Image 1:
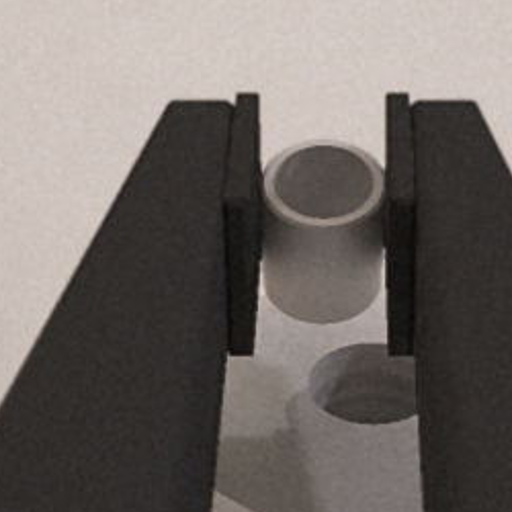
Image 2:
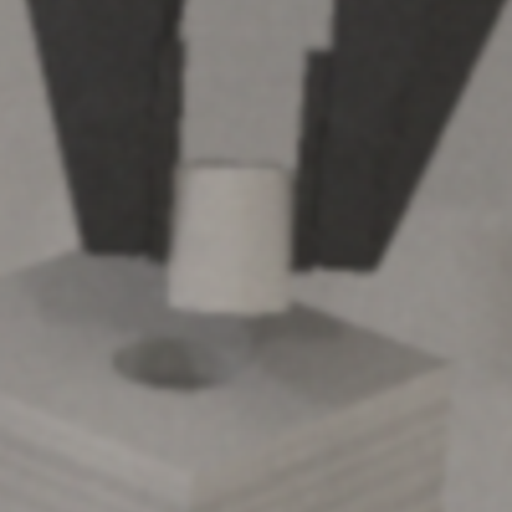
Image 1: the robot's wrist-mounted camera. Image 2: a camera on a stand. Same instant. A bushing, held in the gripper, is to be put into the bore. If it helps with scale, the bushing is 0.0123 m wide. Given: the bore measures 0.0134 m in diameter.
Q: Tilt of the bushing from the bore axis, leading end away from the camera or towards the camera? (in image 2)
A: towards
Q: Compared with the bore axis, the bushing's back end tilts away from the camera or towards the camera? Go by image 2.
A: away
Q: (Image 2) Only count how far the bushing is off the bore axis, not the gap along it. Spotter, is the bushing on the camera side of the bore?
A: Yes
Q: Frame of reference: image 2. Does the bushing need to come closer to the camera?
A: No.
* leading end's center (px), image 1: (322, 276)
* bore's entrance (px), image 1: (372, 382)
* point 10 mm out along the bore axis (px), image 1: (373, 301)
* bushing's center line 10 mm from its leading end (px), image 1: (323, 211)
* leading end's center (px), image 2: (229, 305)
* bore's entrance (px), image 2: (176, 364)
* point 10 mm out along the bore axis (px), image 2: (181, 274)
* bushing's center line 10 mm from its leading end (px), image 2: (233, 207)
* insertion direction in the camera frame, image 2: [-0.07, 0.89, 0.45]
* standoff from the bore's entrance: 9 mm
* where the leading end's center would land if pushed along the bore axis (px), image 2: (224, 388)
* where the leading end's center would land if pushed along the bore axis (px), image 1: (322, 350)
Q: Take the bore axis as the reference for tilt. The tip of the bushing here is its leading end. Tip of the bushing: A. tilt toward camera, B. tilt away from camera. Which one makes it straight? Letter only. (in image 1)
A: A
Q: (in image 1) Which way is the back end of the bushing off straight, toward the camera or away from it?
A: Toward the camera, by 15.7°.
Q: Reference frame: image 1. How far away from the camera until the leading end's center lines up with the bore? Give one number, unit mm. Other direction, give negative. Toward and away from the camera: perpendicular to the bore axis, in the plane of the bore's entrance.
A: -5
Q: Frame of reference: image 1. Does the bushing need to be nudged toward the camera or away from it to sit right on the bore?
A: Toward it
